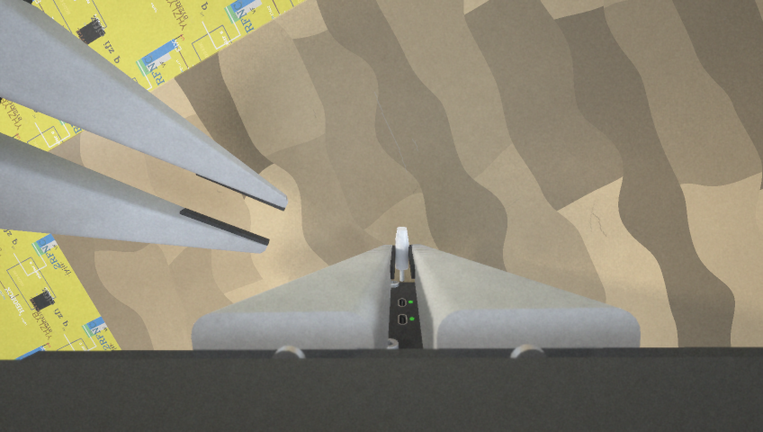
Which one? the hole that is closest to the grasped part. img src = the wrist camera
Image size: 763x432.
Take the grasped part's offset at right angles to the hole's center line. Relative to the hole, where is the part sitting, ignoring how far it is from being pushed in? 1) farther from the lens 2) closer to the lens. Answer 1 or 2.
1
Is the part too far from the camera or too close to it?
Too far from the camera, by 1.9 mm.
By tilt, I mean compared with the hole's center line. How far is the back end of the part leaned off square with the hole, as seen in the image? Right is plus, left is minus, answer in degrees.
2.2°
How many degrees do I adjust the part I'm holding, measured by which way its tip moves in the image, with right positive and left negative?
2.2°
